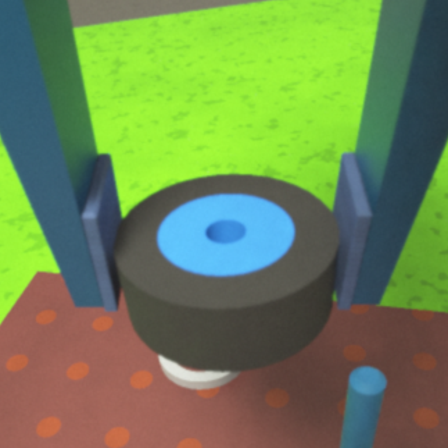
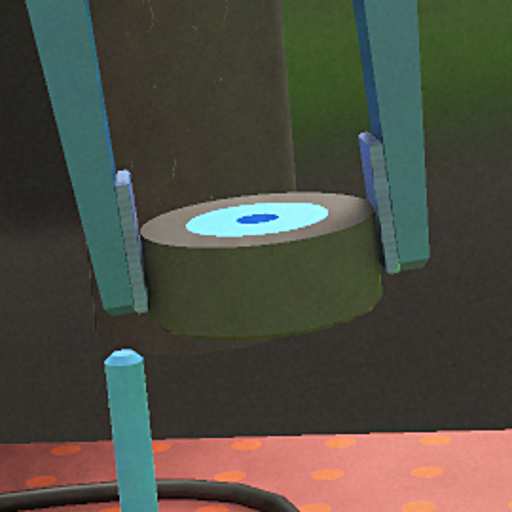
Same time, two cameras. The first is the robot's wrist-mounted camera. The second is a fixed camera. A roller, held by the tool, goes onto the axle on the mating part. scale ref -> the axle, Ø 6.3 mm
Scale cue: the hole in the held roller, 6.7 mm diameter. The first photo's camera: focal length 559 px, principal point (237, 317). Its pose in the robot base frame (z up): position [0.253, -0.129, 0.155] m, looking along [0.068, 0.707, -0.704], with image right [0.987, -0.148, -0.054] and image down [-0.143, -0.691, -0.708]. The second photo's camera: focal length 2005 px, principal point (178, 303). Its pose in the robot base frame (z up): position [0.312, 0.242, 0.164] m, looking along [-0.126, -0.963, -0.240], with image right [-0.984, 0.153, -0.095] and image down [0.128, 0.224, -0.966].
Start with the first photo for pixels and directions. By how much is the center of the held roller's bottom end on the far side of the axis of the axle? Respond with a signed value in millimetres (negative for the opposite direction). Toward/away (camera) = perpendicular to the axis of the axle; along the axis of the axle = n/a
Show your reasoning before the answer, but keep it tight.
The first photo: bottom at (230, 297), axle at (368, 375)
The second photo: bottom at (265, 308), axle at (123, 353)
Let g be the gap along the axis, d the offset away from the first photo's camera, and s the offset to the right in the first photo
s ≈ -24.5 mm
In the first photo it looks 9.1 mm out along the axis: 0.64 g + 0.75 d + 0.15 s = 9.1
In the second photo it looks 4.6 mm out along the axis: 0.97 g - 0.26 d + 0.04 s = 4.6
Solving: g = 8.4 mm, d = 9.9 mm
Final answer: 9.9
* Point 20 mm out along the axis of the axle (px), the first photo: (383, 289)
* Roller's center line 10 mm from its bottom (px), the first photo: (227, 252)
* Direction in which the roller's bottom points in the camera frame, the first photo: [0.04, 0.72, 0.70]
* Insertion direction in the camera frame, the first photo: [0.05, 0.71, 0.70]
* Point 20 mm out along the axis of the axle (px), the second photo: (110, 233)
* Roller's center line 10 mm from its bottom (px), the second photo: (259, 246)
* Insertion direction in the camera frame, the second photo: [0.09, 0.97, 0.24]
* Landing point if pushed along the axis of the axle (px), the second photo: (270, 359)
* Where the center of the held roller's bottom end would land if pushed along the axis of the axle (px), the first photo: (233, 329)
